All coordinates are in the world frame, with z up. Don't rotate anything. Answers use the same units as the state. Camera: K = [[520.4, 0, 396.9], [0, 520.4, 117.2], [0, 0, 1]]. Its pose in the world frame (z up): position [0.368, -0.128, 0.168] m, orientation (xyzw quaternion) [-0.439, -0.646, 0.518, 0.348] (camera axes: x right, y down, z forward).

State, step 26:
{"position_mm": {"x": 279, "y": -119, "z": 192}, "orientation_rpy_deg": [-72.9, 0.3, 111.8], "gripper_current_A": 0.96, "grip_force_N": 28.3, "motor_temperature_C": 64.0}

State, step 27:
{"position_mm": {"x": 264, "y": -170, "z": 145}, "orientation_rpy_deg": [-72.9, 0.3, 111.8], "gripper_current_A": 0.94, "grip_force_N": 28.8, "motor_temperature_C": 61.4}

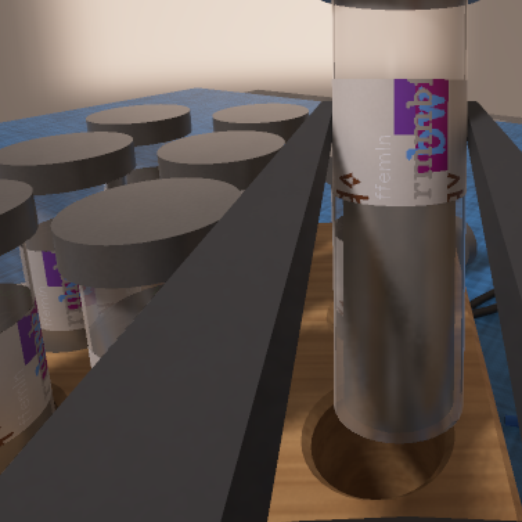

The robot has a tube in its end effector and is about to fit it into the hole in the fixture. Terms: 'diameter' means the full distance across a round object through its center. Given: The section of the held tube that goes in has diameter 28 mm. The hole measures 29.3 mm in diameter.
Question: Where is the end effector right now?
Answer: {"x": 264, "y": -170, "z": 145}
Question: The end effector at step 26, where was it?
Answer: {"x": 279, "y": -119, "z": 192}
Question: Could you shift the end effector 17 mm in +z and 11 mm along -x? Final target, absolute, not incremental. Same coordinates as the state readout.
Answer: {"x": 253, "y": -170, "z": 162}
